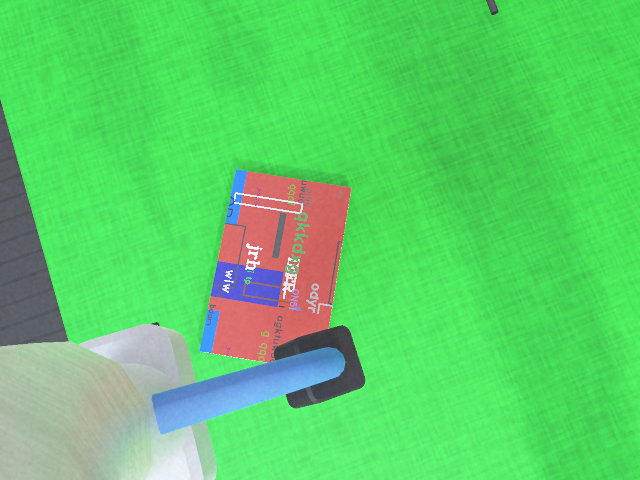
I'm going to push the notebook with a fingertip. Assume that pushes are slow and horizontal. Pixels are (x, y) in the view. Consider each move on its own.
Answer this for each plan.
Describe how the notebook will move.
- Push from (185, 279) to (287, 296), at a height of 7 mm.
It slides, and turns counterclockwise by about 30° (seen from above).
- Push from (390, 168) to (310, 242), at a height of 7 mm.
It slides, and turns counterclockwise by about 15° (seen from above).
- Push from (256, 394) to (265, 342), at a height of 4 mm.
It slides along with almost no turn.
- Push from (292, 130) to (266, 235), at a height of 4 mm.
It slides, and turns counterclockwise by about 10° (seen from above).
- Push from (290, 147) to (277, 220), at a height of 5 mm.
It slides along with almost no turn.
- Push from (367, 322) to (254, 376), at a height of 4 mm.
It slides, and turns clockwise by about 30° (seen from above).
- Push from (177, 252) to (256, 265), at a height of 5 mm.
It slides along with almost no turn.
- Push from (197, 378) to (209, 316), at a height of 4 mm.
It slides, and turns clockwise by about 10° (seen from above).
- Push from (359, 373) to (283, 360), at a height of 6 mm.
It slides, and turns clockwise by about 15° (seen from above).
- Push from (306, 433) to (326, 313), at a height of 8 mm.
It slides, and turns counterclockwise by about 20° (seen from above).
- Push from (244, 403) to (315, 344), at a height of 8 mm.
It slides, and turns counterclockwise by about 15° (seen from above).
